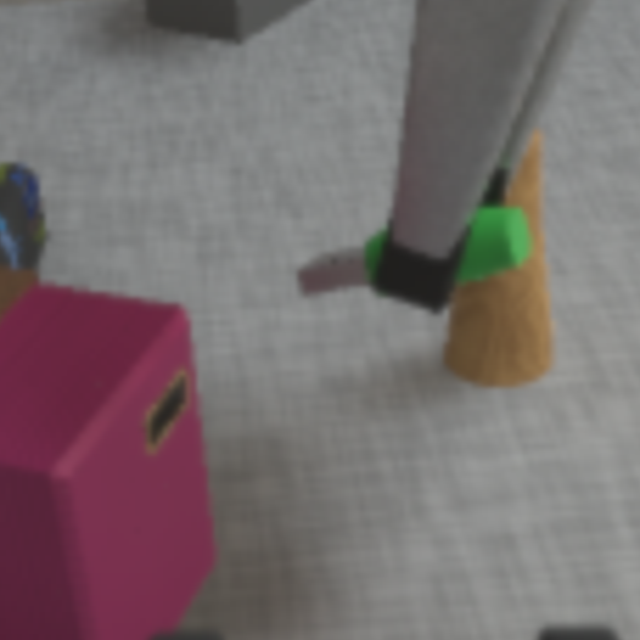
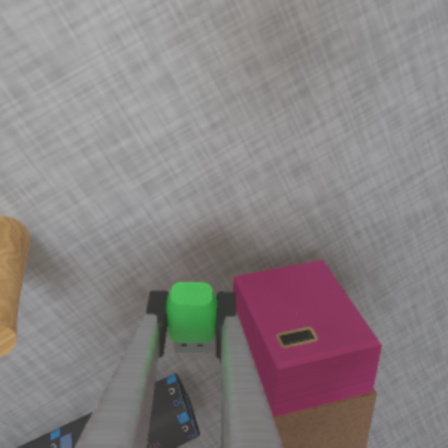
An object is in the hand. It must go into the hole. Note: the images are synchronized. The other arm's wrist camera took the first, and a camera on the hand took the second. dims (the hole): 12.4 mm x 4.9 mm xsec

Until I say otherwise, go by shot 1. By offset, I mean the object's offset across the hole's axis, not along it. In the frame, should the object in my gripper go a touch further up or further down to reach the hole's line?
down
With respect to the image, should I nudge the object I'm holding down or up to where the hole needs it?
down
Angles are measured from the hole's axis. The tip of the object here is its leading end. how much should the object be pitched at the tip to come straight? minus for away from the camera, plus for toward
+6°
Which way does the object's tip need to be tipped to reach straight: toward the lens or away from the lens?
Toward the lens, by 6°.
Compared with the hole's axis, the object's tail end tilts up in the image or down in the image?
up
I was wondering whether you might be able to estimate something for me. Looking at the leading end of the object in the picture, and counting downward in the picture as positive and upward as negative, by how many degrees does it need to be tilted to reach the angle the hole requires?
-17°
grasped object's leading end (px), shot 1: (311, 275)
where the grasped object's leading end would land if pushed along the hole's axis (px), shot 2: (192, 362)
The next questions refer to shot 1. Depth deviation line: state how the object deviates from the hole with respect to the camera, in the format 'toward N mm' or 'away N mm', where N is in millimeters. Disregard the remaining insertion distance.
away 31.9 mm
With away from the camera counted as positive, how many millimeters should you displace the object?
-31.9 mm
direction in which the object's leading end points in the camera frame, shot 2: [-0.03, 0.73, 0.69]
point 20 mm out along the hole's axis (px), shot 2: (301, 295)
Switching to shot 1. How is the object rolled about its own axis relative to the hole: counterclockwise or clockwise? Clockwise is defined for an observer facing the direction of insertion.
clockwise
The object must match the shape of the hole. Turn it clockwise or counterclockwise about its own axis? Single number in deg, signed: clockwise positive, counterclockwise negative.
-17
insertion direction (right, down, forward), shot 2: [-0.03, 0.90, 0.43]
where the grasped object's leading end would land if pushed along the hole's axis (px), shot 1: (267, 268)
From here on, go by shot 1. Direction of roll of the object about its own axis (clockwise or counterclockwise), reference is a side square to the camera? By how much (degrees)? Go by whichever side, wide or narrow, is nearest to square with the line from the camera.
Can't tell exactly from this view: probably between 6 degrees clockwise and 30 degrees counterclockwise. I'd look again from closer, or from another side.
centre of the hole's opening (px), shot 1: (167, 410)
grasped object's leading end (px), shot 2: (192, 346)
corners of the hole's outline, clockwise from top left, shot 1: (183, 372), (186, 400), (150, 449), (146, 421)
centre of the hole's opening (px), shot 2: (297, 337)
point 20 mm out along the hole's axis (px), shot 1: (298, 434)
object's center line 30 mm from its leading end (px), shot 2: (191, 301)
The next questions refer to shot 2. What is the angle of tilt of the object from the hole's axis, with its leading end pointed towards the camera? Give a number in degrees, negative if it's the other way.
-18
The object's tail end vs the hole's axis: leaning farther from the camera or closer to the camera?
closer
